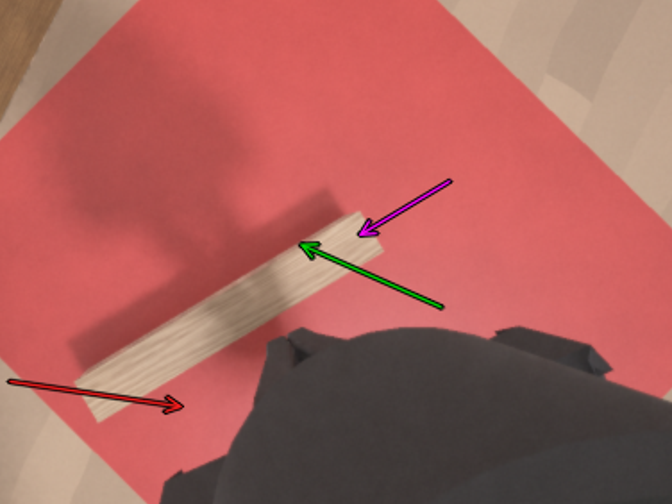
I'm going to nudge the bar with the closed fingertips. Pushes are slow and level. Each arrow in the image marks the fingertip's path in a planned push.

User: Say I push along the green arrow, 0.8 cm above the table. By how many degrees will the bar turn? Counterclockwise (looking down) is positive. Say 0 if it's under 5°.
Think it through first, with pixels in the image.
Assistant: The push goes from (441, 307) to (302, 245).
In the image, it goes mostly left.
The center of mass is at (228, 313).
The push's line passes above the center of mass.
Pushing left, above the center of mass, turns it counterclockwise.
Answer: 22
